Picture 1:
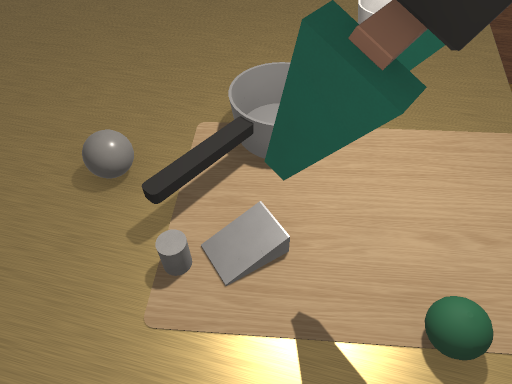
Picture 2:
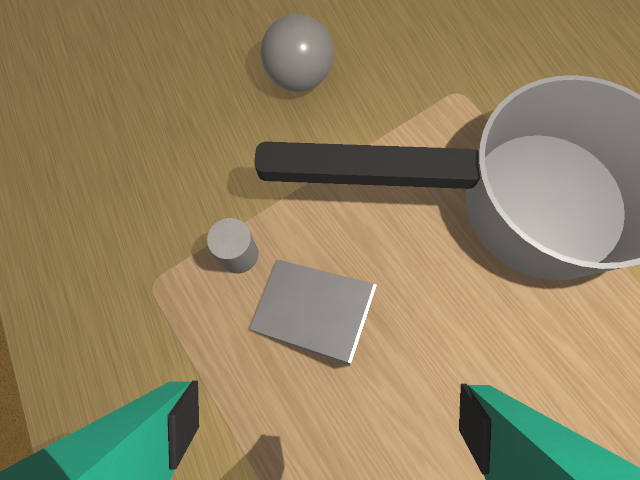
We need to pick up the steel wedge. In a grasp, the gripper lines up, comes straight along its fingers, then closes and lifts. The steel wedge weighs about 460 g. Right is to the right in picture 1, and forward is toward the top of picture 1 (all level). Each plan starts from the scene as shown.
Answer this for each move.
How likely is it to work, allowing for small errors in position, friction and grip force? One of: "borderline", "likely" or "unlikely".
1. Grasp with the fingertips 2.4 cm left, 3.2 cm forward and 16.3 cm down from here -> unlikely
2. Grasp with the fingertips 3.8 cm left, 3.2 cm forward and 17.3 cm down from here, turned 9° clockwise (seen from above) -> unlikely
